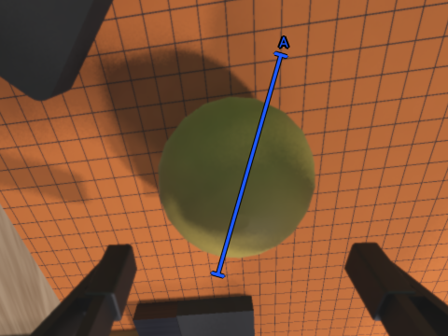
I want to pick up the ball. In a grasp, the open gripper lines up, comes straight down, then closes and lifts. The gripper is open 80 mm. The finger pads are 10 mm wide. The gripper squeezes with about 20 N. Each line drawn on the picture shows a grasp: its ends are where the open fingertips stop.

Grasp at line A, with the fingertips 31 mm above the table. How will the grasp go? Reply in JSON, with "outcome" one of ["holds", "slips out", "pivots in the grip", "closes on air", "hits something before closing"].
{"outcome": "holds"}
